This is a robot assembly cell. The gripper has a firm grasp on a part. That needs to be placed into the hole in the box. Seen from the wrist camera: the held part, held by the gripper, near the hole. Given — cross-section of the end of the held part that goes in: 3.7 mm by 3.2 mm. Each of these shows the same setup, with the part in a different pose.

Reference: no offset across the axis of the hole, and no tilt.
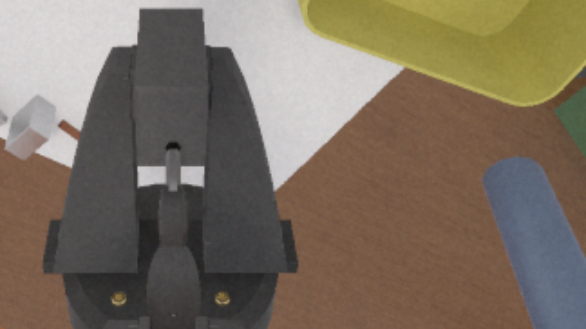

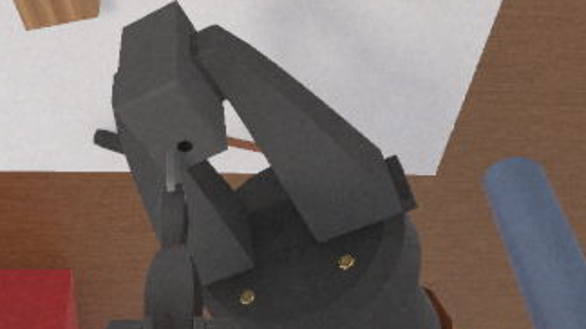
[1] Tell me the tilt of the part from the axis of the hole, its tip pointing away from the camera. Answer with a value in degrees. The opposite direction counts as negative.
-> 0

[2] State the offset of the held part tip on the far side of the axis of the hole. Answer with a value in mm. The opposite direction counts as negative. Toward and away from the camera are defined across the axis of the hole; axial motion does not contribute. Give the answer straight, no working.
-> 2.0

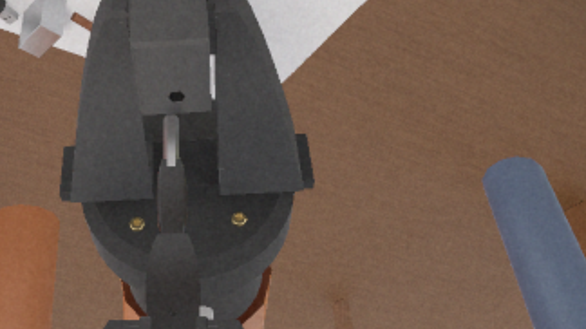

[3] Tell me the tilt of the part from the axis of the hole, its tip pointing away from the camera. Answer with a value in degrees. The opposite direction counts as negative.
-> -1

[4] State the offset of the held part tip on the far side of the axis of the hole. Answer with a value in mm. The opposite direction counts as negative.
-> 1.0

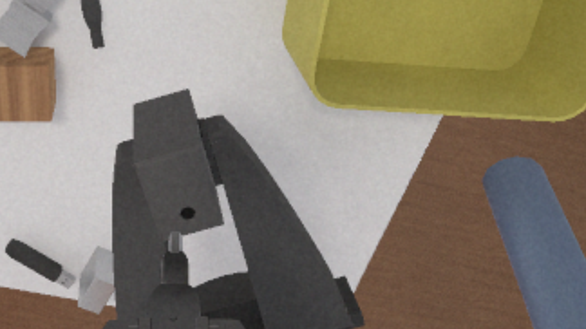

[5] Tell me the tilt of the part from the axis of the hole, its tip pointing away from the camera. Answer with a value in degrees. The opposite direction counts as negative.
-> 13

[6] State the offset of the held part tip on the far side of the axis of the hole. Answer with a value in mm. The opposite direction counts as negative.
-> 5.5

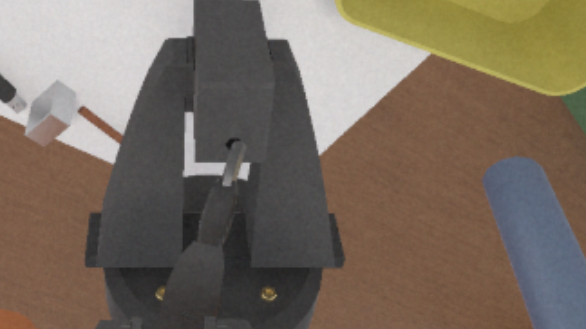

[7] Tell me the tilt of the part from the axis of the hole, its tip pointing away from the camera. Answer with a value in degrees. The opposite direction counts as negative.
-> -1

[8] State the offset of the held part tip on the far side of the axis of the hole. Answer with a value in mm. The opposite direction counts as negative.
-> -0.1

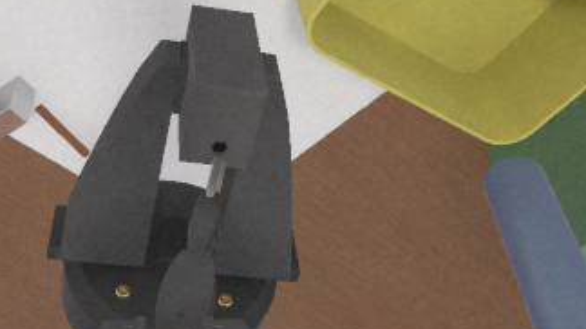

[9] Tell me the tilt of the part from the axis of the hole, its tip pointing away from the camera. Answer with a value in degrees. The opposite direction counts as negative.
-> 3

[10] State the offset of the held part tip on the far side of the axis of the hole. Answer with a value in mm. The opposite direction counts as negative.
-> 1.4
